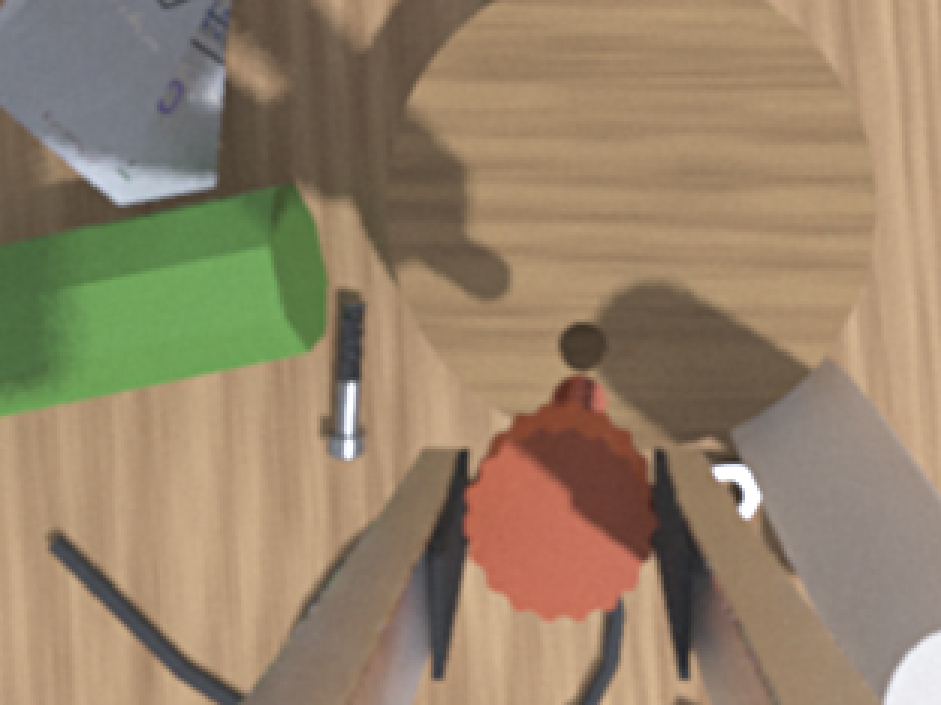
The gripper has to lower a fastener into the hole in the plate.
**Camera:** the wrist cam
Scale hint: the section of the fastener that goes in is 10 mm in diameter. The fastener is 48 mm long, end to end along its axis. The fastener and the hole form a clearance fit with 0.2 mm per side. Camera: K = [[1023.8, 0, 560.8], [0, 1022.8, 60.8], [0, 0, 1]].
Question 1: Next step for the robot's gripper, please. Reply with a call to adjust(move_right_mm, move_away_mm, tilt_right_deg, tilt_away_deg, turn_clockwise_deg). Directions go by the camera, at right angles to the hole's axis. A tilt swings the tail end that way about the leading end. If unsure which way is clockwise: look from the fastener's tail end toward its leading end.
adjust(0.6, 1.3, 2, 1, 0)

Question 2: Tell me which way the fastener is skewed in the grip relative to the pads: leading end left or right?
right
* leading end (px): (578, 401)
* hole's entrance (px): (582, 346)
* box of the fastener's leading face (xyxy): [550, 373, 606, 429]
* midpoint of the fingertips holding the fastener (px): (561, 497)
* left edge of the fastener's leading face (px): (550, 400)
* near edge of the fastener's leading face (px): (579, 373)
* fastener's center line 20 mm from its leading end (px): (572, 443)
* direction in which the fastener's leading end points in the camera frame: [0.07, 0.02, 1.00]
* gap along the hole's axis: 39.6 mm
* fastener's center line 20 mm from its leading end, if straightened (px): (577, 444)
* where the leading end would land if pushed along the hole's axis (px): (580, 340)
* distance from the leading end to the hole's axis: 1.5 mm
